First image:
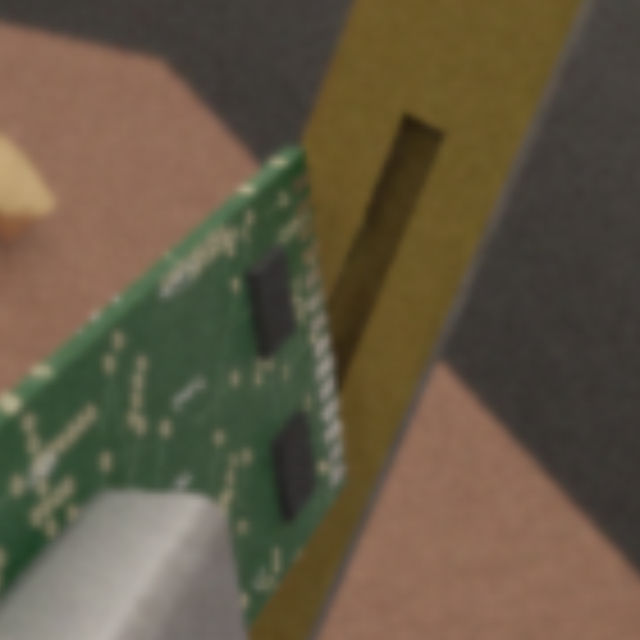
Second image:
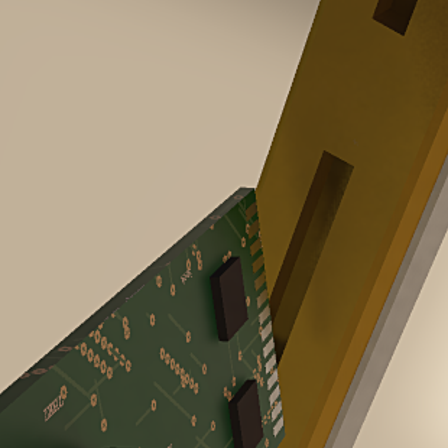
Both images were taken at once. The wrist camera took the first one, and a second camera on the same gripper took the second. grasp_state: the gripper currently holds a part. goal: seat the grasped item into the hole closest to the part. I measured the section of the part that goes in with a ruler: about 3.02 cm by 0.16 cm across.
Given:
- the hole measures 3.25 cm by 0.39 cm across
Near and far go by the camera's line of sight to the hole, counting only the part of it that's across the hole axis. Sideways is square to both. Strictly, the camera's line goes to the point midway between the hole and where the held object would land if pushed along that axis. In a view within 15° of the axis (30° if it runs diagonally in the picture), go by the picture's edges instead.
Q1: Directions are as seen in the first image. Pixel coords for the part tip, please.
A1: (318, 322)
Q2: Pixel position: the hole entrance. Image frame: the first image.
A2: (360, 282)
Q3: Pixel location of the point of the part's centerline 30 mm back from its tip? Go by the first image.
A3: (188, 477)
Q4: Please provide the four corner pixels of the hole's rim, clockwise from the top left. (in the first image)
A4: (404, 112), (446, 132), (320, 438), (280, 422)
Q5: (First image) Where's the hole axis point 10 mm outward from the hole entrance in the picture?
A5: (339, 319)
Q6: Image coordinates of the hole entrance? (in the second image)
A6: (296, 272)
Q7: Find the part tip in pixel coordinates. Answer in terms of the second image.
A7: (264, 316)
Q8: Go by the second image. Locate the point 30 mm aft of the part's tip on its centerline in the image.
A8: (168, 428)
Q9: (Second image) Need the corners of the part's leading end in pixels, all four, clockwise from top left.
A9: (240, 186), (255, 187), (285, 434), (272, 434)
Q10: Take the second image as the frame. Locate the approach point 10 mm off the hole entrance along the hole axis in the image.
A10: (262, 302)
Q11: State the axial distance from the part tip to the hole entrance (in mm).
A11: 12.6 mm
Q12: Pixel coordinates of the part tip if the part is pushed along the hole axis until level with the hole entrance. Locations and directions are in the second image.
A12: (306, 277)
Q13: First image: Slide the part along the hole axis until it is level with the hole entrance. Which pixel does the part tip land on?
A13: (346, 276)
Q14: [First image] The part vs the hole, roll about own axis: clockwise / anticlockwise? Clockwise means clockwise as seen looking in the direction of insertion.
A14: Anticlockwise
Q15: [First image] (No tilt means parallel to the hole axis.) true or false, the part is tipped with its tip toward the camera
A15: true
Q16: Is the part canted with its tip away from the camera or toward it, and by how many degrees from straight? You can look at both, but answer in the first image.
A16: Tip toward the camera, 5°
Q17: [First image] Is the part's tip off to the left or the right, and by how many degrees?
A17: The right, 4°
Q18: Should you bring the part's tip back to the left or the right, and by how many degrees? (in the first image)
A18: The left, 4°
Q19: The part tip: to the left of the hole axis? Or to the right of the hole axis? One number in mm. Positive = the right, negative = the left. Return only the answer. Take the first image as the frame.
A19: -1.3
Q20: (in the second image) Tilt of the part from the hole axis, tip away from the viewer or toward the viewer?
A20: Away
